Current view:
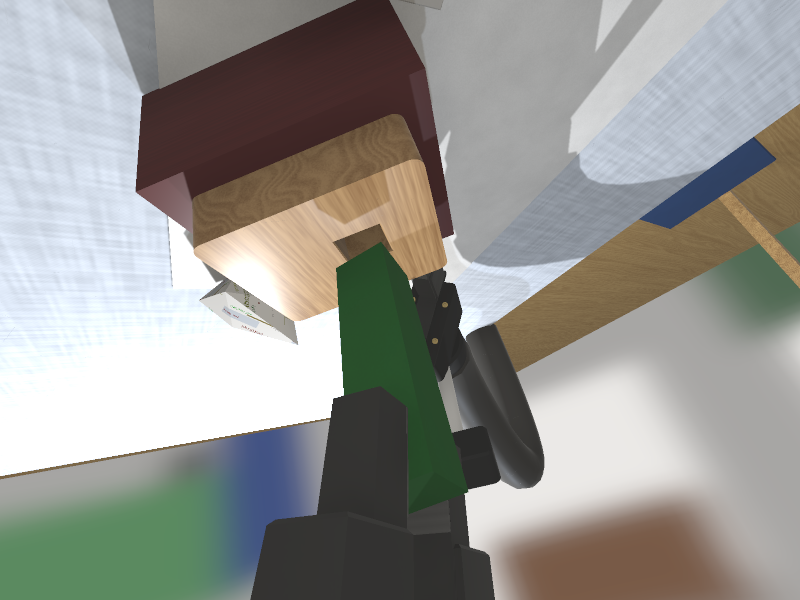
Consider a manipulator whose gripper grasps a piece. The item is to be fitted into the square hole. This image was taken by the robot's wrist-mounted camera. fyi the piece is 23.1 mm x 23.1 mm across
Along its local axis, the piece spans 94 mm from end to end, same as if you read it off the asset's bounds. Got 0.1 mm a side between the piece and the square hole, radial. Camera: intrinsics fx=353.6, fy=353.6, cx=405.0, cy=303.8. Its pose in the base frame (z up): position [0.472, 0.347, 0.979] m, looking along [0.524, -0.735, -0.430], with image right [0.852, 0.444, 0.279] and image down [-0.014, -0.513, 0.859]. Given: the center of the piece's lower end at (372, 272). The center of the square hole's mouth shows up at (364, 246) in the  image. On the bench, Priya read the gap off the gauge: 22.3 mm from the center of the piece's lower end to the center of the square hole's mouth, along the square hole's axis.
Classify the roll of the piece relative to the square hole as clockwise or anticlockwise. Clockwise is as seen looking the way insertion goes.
Anticlockwise

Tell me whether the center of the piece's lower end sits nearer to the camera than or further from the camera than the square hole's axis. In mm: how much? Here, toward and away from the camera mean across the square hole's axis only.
Nearer, 10.4 mm

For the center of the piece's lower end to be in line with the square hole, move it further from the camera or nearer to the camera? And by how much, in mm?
Further, 10.4 mm

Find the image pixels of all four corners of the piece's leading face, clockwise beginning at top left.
(336, 268), (381, 241), (407, 275), (365, 298)

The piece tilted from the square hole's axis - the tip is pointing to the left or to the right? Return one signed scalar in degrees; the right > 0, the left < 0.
4

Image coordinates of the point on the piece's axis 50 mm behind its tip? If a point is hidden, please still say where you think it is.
(388, 361)

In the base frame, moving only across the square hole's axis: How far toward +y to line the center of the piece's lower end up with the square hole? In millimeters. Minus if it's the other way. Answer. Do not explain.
-9.0

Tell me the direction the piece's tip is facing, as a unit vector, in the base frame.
[0.23, -0.24, -0.94]

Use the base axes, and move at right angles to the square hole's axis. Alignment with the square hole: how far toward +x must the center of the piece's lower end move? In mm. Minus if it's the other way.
5.2

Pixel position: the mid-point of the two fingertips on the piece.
(405, 426)

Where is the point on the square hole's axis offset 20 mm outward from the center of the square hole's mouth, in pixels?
(374, 279)

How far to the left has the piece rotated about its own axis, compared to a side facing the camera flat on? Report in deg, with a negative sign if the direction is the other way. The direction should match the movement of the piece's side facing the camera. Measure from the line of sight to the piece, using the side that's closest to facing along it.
25

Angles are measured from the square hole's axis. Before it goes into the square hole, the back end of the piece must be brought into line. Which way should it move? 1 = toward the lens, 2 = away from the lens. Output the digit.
2

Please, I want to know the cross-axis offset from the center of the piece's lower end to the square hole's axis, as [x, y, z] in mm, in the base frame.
[5.2, -9.0, 0.0]

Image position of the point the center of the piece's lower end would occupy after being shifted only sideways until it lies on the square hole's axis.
(375, 283)

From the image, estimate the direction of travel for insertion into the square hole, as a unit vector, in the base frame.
[0.00, 0.00, -1.00]

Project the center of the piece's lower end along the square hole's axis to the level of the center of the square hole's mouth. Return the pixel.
(361, 233)
